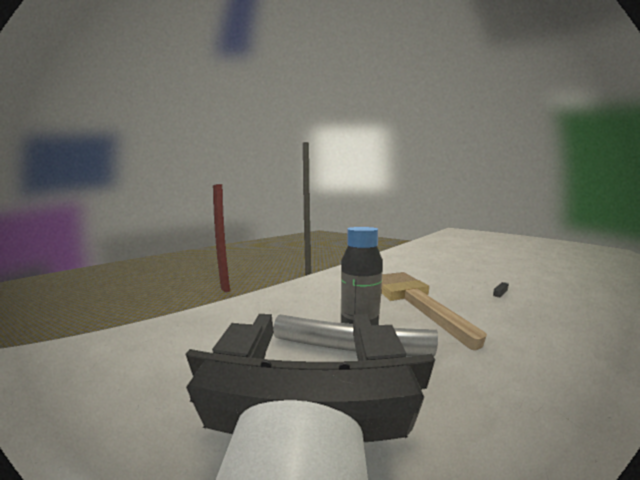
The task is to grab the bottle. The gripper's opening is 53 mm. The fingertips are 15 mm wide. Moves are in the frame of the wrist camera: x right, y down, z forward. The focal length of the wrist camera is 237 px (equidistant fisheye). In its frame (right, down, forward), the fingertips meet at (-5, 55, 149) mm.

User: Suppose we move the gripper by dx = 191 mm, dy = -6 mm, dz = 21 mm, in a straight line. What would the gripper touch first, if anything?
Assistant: Nothing

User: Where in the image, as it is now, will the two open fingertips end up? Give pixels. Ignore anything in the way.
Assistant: (495, 293) and (530, 287)

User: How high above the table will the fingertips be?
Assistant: 44 mm

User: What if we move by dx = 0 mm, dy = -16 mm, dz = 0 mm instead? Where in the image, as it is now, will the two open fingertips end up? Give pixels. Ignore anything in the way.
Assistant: (271, 300) and (353, 300)

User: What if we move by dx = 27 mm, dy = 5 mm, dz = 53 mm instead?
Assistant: (315, 308) and (375, 307)

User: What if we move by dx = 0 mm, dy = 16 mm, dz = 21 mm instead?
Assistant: (279, 332) and (348, 333)

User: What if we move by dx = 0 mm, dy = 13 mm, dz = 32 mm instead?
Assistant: (281, 324) and (347, 324)

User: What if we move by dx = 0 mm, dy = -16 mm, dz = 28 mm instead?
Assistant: (279, 290) and (348, 290)

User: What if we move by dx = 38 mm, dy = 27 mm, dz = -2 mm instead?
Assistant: (330, 361) and (405, 356)

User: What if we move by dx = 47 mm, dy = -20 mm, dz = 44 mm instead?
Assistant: (339, 282) and (400, 280)

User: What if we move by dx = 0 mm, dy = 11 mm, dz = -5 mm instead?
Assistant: (272, 340) and (353, 341)
